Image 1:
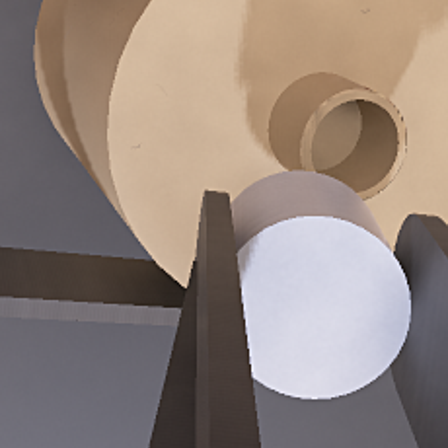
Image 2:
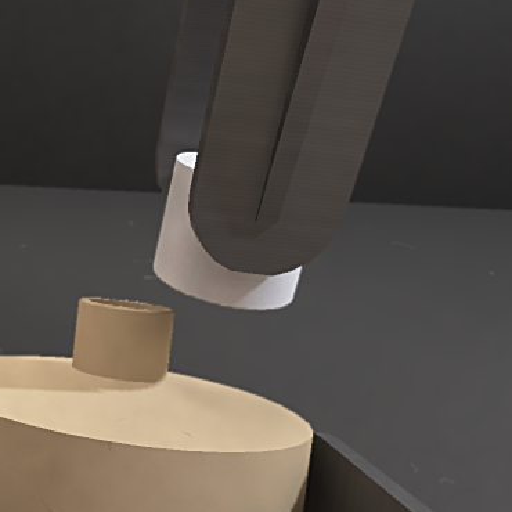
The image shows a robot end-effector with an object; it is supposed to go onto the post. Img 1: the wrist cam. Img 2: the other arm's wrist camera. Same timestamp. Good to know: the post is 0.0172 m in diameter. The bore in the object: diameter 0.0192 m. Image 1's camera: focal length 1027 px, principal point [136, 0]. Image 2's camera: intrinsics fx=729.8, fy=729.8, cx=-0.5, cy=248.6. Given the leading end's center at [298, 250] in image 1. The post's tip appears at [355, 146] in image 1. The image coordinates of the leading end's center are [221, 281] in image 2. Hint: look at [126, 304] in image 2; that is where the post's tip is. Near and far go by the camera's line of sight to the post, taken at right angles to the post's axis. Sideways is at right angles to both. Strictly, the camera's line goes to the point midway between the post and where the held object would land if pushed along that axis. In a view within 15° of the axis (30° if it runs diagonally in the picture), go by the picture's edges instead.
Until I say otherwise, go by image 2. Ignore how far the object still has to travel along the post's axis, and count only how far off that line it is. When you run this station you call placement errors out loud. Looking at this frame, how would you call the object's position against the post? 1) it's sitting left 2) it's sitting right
2

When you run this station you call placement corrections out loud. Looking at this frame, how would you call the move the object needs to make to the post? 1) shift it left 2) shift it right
1

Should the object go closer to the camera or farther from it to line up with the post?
Farther

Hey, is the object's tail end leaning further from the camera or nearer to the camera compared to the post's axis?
Nearer

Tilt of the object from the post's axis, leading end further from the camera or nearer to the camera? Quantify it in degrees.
17 degrees further

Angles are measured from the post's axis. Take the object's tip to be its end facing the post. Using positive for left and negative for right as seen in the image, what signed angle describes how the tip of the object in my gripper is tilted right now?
6°

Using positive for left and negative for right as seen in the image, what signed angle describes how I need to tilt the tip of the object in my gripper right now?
-6°
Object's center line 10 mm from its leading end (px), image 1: [305, 278]
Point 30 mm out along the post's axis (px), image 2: [145, 140]
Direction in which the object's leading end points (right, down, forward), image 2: [-0.13, 0.93, 0.33]
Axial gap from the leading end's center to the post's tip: 6.4 mm
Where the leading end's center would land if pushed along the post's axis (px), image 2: [216, 318]
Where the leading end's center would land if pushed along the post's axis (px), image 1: [279, 234]

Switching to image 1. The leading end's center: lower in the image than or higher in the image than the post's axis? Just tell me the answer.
Lower

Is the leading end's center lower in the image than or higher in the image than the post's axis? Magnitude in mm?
16.7 mm lower
